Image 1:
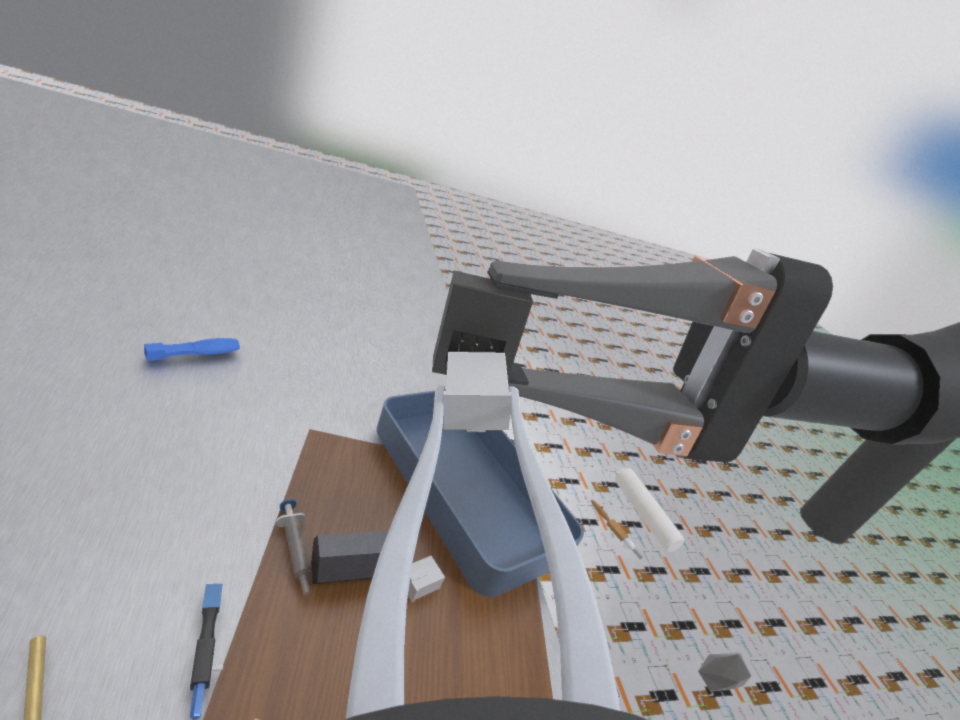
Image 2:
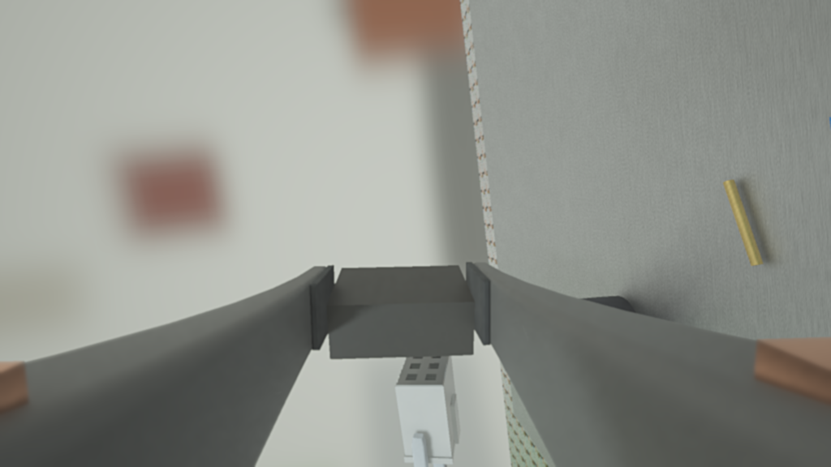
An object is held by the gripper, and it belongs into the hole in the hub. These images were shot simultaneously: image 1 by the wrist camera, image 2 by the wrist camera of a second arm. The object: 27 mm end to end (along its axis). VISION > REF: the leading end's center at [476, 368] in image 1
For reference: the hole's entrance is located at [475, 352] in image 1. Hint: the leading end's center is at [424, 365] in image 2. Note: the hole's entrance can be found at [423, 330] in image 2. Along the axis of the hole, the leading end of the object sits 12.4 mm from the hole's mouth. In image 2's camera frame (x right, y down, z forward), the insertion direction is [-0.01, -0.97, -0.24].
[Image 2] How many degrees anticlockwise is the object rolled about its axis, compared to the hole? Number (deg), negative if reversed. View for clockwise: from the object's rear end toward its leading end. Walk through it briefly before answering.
Across its leading end, its midline runs from [402, 366] to [447, 365]
Matched to the hole, that would run from [401, 368] to [447, 363]
So it's rolled about 13° anticlockwise
Answer: 13
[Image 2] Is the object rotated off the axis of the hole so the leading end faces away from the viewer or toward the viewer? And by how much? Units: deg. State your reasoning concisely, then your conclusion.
Leading end at [424, 365]
20 mm back along its center line: [431, 420]
If it were straight, that would be at [424, 420]
The difference has a component of 0.3 px away from the viewer
At about 2.02 px/mm, that's 0.3 / 2.02 = 0.1 mm
Its rear end leans asin(0.1 / 20) = 0° that way
Answer: 0 degrees
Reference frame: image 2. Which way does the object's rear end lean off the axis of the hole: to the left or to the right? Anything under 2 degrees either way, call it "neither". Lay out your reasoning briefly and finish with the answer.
Leading end at [424, 365]
20 mm back along its center line: [431, 420]
If it were straight, that would be at [424, 420]
The difference has a component of 6.7 px to the right
At about 3.05 px/mm, that's 6.7 / 3.05 = 2.2 mm
Its rear end leans asin(2.2 / 20) = 6° that way, so its leading end points to the left
Answer: right
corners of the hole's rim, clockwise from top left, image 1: [453, 330], [506, 341], [496, 374], [444, 363]
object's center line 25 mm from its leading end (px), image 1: [476, 409]
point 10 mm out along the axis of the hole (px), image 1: [476, 364]
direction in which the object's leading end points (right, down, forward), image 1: [-0.02, -0.55, 0.83]
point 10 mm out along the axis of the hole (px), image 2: [423, 359]
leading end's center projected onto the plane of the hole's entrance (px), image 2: [424, 330]
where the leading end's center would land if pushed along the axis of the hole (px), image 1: [474, 353]
